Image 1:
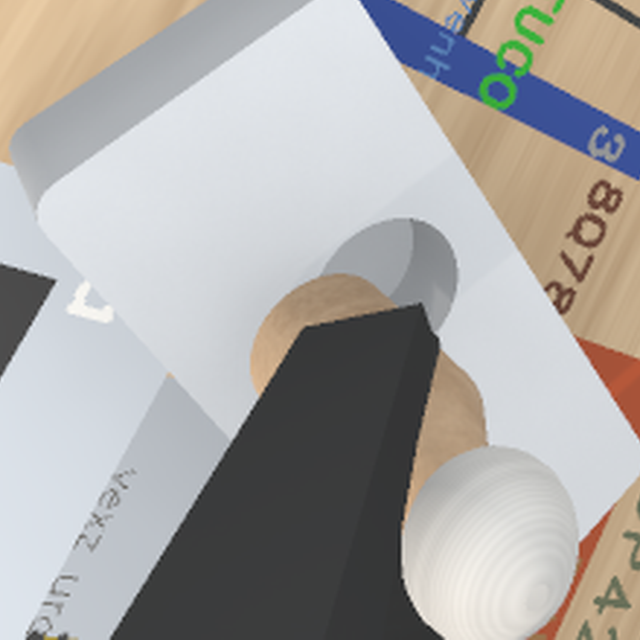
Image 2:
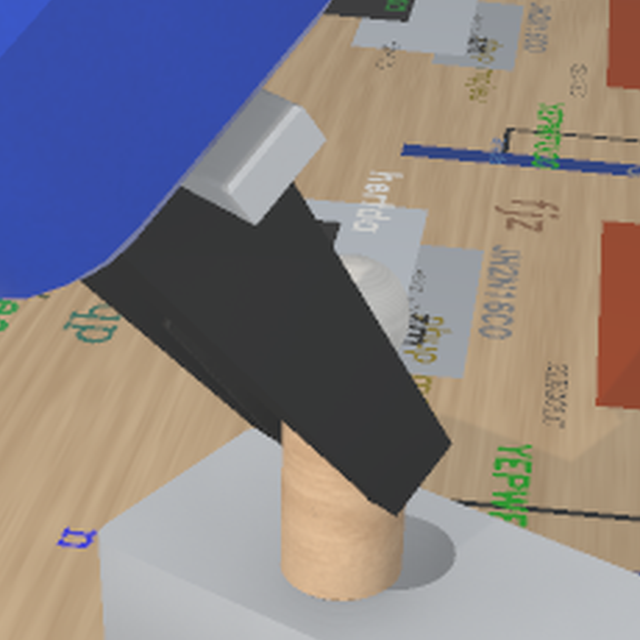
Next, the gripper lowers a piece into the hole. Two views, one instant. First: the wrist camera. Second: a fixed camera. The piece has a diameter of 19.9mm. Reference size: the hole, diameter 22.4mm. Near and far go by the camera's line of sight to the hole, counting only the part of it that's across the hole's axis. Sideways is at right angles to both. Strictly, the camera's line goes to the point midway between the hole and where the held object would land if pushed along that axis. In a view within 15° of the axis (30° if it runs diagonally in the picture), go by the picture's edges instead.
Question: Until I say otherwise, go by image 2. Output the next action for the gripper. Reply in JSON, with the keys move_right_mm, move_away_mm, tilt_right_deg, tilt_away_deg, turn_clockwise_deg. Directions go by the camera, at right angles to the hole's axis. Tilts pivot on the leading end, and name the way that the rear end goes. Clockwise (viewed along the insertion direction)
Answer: {"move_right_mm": 7.9, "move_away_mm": 7.5, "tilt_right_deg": -1, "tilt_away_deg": 0, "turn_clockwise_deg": 0}
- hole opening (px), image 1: [387, 294]
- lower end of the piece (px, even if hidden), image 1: [322, 343]
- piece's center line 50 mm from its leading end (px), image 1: [507, 562]
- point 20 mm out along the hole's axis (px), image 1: [451, 355]
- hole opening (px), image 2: [389, 550]
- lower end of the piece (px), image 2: [341, 566]
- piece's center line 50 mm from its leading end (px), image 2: [351, 295]
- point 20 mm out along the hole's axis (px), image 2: [393, 450]
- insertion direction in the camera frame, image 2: [-0.08, 0.85, 0.53]
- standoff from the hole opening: 2.0 mm
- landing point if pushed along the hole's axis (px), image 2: [341, 575]
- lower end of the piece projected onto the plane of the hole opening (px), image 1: [317, 337]
